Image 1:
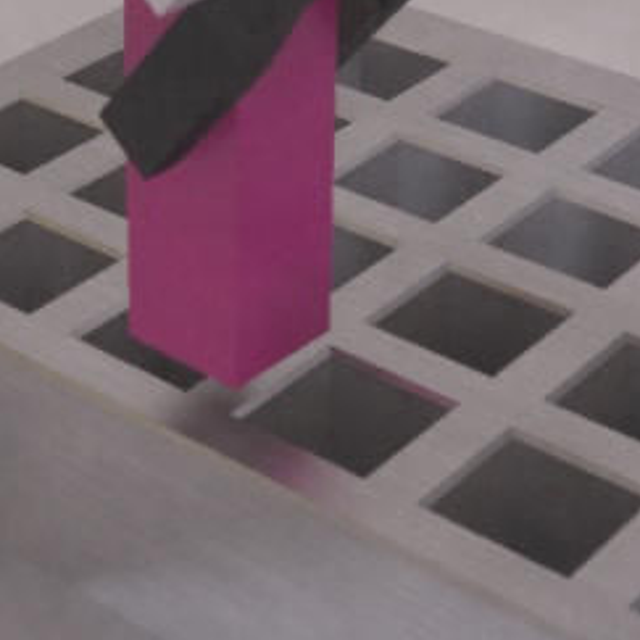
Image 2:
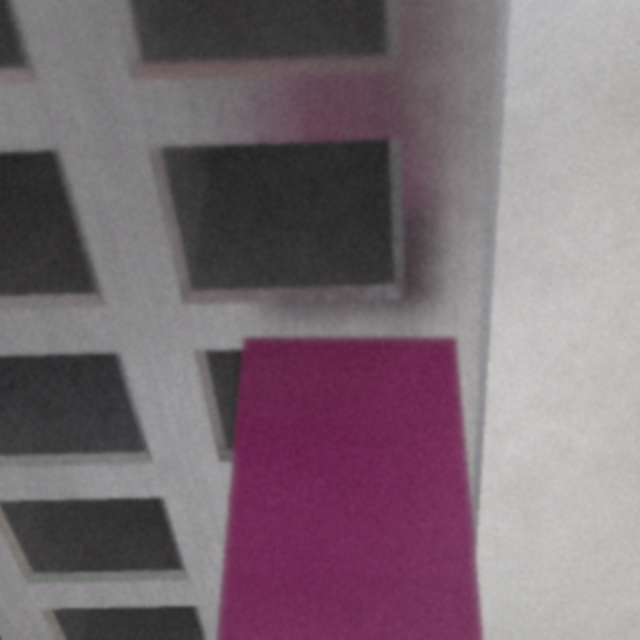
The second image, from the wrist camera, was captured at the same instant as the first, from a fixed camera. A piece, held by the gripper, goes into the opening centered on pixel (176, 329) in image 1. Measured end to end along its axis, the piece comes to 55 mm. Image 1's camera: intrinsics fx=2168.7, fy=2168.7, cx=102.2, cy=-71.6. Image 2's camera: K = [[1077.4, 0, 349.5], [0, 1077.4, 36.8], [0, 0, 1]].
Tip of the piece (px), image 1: (229, 336)
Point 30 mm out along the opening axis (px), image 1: (175, 154)
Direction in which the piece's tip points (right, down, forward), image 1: [0.02, 0.93, 0.38]
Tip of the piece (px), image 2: (349, 393)
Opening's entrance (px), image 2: (306, 407)
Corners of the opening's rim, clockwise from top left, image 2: (203, 355), (396, 350), (399, 453), (226, 457)
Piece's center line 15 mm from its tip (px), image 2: (349, 537)
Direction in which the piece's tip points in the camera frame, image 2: [0.00, -0.63, 0.78]
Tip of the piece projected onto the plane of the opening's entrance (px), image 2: (349, 328)
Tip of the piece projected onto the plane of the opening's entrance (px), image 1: (229, 382)

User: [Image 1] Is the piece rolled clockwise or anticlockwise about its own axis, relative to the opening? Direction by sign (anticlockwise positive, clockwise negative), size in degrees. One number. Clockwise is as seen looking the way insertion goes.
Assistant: -3

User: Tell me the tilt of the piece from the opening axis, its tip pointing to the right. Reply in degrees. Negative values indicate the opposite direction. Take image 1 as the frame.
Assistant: 0

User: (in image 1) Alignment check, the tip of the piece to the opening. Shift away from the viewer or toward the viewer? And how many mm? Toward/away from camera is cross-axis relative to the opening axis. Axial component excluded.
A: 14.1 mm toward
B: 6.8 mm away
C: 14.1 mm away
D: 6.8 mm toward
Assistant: C

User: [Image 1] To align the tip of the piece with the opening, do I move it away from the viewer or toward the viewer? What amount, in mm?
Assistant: 14.1 mm away

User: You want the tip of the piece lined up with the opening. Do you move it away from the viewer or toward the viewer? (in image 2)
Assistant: Away

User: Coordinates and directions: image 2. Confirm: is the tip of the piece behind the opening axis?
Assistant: No
